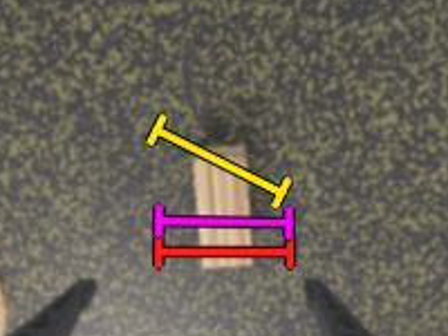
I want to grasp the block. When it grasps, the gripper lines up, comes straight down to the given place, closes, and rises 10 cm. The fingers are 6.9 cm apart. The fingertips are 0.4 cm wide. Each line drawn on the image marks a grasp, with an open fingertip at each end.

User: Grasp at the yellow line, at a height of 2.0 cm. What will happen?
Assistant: It slips out as the fingers close.
